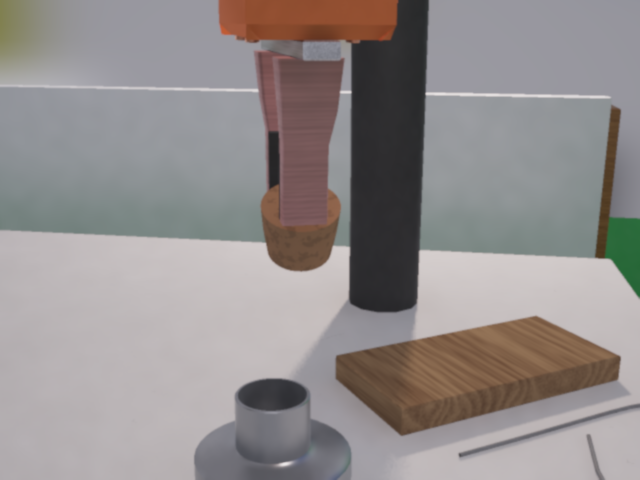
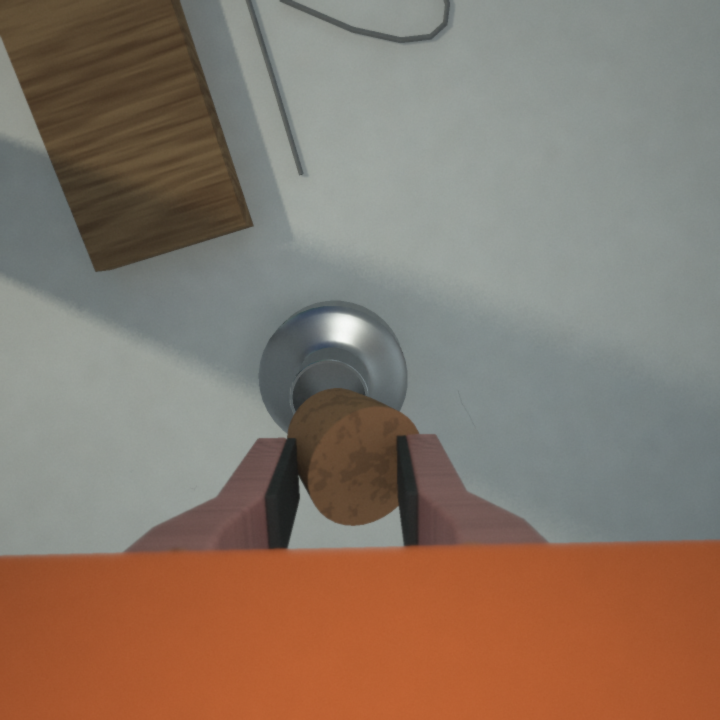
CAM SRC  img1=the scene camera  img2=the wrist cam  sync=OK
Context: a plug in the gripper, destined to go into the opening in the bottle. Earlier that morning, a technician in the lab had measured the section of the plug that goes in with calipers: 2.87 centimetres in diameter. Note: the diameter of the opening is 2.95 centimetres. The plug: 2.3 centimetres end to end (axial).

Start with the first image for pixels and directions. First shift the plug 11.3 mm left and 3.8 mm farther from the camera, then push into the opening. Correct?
Not yet. Tilt the plug's tail end 26 deg farther from the camera, pivoting on its leading end. Then make that move, and push it straight in.
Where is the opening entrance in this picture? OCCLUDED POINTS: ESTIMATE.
(272, 394)
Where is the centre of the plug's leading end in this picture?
(299, 249)
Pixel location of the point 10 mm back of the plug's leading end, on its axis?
(300, 230)
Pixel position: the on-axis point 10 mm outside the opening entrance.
(272, 372)
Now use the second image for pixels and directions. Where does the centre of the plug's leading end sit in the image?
(331, 432)
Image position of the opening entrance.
(329, 398)
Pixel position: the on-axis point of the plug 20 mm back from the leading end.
(363, 462)
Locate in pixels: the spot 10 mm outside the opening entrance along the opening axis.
(327, 406)
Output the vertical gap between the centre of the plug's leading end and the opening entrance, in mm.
65.3 mm
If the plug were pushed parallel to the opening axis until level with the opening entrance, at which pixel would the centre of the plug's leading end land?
(341, 372)
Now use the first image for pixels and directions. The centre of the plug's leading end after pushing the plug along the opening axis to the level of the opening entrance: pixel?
(299, 398)
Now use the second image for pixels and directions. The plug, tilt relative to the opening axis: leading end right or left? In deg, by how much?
Left, 26 deg
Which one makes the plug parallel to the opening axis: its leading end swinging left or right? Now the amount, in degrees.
Right, 26 deg
